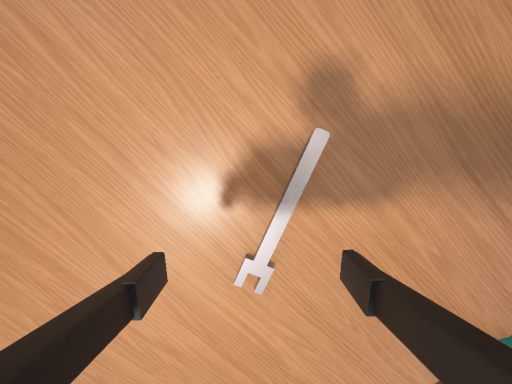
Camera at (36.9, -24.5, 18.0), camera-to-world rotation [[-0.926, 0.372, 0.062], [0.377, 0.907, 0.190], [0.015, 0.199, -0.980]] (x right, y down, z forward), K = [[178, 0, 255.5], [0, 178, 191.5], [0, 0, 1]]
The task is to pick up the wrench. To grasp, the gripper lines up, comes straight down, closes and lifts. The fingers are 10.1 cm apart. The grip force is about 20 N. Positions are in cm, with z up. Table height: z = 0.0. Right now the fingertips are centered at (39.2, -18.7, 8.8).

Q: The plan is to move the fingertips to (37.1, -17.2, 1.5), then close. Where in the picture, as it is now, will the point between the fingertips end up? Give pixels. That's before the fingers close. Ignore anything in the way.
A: (279, 226)

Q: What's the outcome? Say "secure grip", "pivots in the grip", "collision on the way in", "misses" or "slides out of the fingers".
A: misses

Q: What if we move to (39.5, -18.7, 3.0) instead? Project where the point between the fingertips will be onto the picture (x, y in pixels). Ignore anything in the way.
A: (250, 228)

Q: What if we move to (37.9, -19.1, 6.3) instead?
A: (269, 234)

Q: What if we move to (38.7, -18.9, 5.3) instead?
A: (258, 234)

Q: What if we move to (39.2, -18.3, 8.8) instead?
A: (256, 271)
